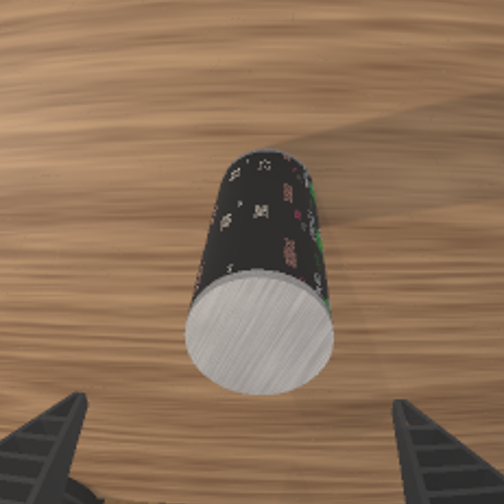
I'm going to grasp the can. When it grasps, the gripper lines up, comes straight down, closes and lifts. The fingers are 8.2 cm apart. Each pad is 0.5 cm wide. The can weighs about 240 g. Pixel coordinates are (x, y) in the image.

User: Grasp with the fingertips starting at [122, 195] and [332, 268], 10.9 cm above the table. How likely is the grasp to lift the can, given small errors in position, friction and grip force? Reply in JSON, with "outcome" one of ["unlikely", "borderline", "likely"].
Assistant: {"outcome": "unlikely"}
